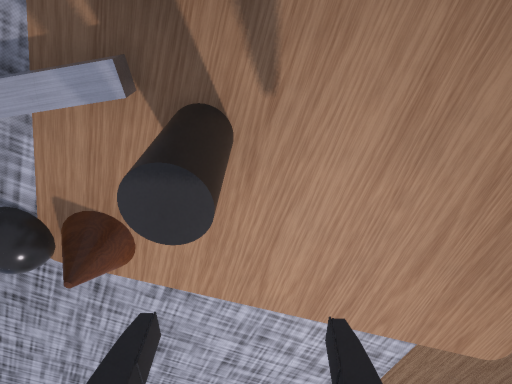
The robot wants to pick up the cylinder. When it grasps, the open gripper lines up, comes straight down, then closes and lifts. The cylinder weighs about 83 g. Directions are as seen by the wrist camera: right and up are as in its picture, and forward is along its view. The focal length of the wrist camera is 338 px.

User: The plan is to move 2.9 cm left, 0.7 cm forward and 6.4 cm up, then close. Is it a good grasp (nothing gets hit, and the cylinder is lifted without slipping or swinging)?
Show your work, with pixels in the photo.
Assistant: Open fingertips: (99, 176) and (258, 179)
Their height above the table: 5.6 cm
Way in: clear.
The fingers overlap it by 2.3 cm from their tips.
Width at the pads: 3.7 cm
Once gripped, the pads press on it head-on.
Weight: about 83 g
Center of mass: (187, 163), 0.1 cm horizontally from the middle of where it's gripped
The pads can hold that.
Answer: Yes.
